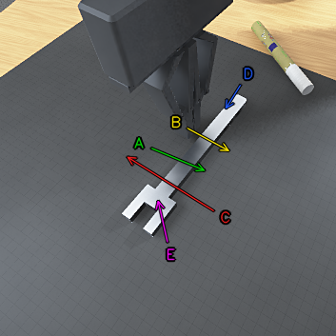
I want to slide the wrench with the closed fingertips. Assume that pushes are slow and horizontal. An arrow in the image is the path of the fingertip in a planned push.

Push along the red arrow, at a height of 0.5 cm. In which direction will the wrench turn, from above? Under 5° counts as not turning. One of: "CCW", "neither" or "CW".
CW
